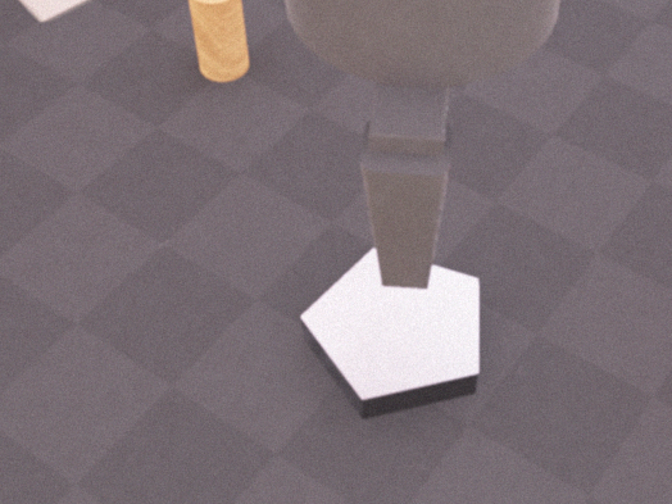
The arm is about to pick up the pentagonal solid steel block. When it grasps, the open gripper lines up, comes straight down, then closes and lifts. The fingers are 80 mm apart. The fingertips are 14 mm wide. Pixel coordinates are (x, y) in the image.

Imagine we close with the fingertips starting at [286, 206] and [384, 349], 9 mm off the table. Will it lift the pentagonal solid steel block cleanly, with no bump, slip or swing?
No
